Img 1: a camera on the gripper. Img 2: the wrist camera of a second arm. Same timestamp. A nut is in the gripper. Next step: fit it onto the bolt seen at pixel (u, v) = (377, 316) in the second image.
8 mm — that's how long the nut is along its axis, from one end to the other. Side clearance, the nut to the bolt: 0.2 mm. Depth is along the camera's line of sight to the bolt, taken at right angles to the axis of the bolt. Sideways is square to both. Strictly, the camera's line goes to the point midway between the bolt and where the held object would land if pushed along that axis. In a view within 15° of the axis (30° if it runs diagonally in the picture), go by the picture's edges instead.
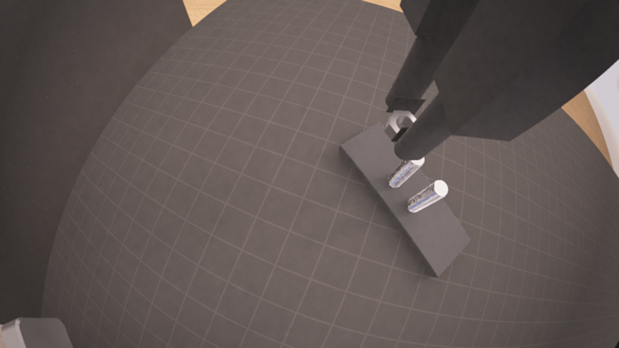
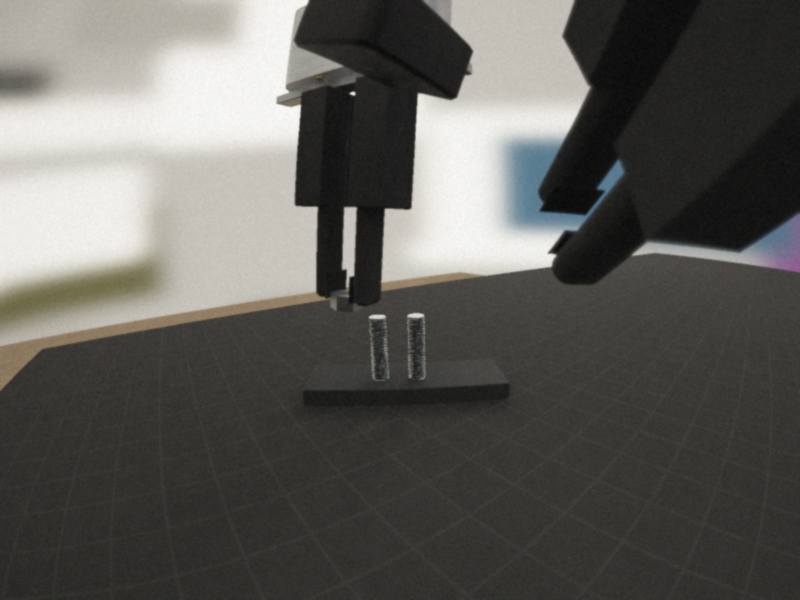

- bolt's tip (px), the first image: [417, 157]
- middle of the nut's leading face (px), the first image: [399, 131]
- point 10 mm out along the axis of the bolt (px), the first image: [425, 149]
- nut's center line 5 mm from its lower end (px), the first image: [402, 127]
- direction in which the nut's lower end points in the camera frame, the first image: [0.00, 0.30, 0.95]
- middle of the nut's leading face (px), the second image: [346, 308]
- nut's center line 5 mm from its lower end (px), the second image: [347, 299]
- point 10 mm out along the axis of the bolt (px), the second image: [376, 299]
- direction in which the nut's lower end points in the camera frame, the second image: [-0.06, 0.97, 0.26]
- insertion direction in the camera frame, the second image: [0.03, 0.98, 0.21]
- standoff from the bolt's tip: 6.1 mm
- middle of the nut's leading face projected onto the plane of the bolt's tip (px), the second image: [347, 318]
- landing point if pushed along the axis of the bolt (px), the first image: [395, 137]
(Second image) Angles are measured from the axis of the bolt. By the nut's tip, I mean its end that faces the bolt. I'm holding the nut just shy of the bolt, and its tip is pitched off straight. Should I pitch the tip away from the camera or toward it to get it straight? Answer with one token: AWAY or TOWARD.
TOWARD
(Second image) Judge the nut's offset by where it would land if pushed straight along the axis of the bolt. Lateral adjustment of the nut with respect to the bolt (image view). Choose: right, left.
Right
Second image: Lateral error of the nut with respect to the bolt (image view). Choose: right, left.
Left
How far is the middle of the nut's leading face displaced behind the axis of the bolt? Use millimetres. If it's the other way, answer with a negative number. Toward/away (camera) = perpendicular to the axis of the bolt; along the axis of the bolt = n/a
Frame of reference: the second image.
-0.5
